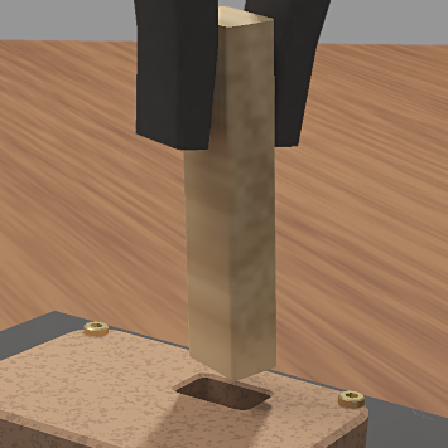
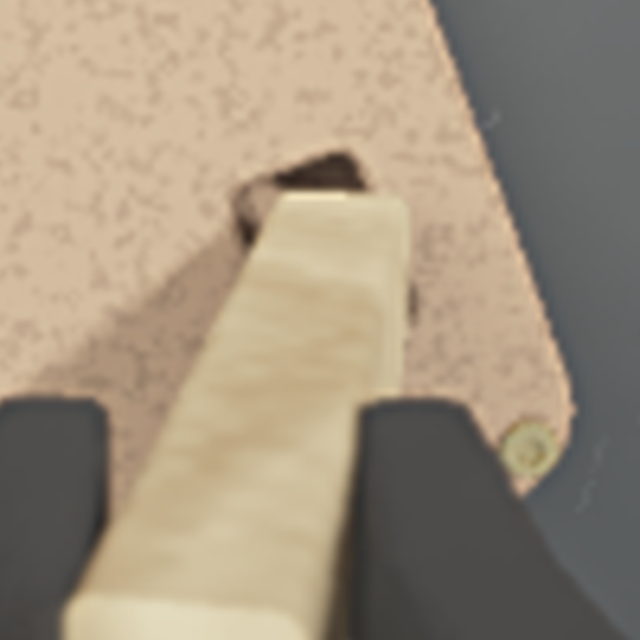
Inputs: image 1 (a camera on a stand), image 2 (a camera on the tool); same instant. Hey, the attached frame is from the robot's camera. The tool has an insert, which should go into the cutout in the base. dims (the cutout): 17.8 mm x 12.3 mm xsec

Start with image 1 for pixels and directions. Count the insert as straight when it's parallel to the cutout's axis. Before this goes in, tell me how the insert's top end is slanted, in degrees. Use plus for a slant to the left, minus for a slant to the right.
+5°
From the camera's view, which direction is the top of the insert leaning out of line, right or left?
Left
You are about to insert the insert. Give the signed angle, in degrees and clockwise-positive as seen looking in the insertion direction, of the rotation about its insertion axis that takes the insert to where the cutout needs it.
-22°
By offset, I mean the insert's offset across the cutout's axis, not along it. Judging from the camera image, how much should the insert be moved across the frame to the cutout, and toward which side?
1.5 mm toward the left
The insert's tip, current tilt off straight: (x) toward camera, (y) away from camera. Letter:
y
